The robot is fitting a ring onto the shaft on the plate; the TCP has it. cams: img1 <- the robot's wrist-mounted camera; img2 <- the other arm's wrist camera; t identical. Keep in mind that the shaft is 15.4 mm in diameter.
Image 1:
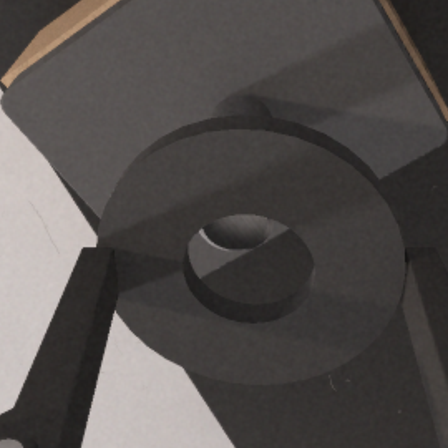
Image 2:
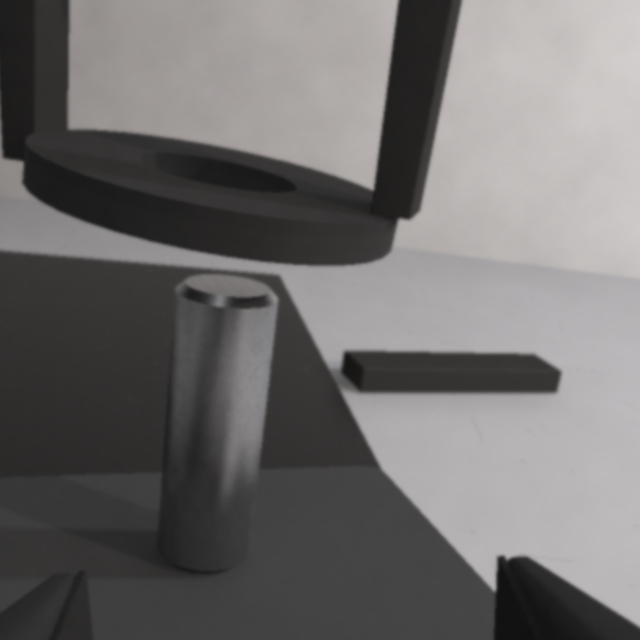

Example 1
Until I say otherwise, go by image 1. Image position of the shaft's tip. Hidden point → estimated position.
(234, 222)

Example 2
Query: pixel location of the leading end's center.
(251, 253)

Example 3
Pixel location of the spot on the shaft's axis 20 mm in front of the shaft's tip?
(230, 284)

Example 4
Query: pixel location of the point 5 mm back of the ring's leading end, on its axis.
(248, 269)

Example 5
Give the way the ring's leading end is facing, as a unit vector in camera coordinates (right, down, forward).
[0.09, -0.56, 0.82]

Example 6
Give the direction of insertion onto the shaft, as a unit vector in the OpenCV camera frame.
[0.02, -0.56, 0.83]

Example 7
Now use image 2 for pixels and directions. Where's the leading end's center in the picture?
(212, 210)

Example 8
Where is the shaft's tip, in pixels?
(227, 285)

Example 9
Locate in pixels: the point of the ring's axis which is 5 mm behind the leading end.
(217, 176)

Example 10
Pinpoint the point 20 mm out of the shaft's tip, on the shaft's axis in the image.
(241, 147)

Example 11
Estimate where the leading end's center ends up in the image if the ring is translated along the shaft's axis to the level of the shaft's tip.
(206, 281)

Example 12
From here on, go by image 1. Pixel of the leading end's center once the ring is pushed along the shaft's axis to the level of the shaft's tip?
(252, 222)

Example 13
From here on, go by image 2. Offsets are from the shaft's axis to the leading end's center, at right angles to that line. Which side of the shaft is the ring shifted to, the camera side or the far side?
The far side, 1.1 mm.

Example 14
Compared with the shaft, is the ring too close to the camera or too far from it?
Too far

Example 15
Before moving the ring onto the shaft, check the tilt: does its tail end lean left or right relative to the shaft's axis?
right

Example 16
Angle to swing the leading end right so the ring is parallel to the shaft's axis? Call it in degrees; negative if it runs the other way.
+4

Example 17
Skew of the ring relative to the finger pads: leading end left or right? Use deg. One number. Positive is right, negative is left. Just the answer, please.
-5

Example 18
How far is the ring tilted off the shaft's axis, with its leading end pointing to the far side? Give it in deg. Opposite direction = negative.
+1

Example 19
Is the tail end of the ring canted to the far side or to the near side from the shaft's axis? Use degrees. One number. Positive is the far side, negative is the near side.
-1

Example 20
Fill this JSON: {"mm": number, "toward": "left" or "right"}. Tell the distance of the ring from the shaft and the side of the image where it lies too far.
{"mm": 3.3, "toward": "left"}

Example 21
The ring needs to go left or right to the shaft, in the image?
Right
